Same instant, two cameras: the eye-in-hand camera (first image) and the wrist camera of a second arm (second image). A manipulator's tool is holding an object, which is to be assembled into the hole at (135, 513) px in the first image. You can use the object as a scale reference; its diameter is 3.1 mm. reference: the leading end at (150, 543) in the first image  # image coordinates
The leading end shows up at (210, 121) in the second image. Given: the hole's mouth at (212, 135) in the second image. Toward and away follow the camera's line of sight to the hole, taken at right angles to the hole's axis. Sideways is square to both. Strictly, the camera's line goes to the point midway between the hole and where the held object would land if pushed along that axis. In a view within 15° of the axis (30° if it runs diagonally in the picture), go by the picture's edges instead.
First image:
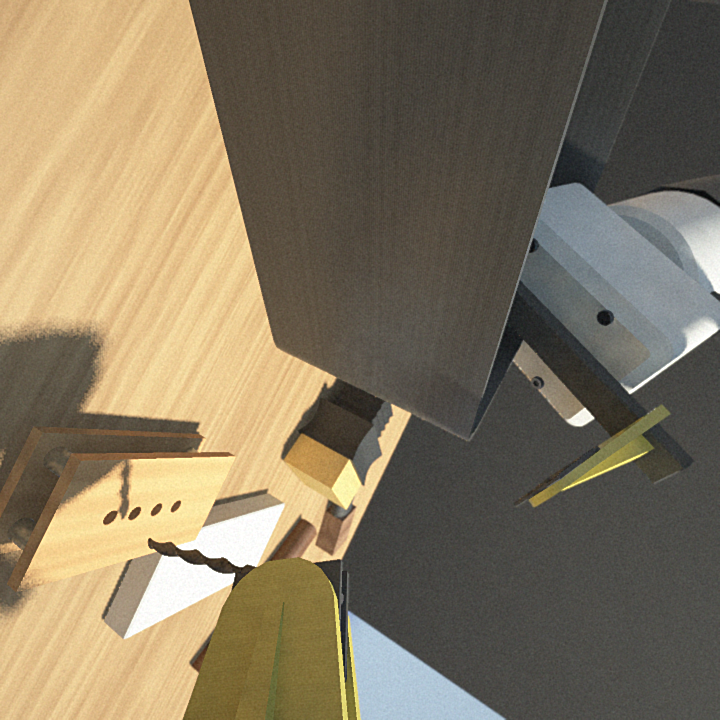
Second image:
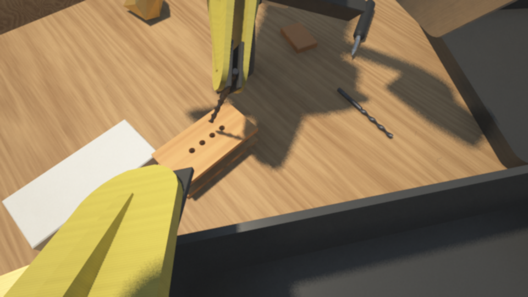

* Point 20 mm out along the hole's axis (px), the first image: (197, 559)
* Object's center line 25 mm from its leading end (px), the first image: (238, 570)
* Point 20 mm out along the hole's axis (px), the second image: (207, 113)
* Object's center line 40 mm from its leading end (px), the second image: (230, 82)
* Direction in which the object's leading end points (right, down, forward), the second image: [-0.36, 0.33, 0.87]
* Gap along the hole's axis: 8.8 mm
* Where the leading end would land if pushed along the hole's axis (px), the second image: (212, 130)
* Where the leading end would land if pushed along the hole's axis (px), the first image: (124, 523)
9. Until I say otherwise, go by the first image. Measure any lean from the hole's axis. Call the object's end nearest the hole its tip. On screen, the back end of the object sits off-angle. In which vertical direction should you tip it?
Down
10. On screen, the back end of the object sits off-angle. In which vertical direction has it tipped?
Up
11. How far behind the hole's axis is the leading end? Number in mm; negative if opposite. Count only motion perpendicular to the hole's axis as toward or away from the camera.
-0.7
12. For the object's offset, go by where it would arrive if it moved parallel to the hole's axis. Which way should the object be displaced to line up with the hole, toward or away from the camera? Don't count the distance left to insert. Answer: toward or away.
away
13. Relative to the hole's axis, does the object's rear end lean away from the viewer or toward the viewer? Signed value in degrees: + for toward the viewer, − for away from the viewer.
+17
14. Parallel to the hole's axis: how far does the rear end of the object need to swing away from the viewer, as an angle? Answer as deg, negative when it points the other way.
+17
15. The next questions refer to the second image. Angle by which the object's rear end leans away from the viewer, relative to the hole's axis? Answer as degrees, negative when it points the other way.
-14
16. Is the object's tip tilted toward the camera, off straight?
No.
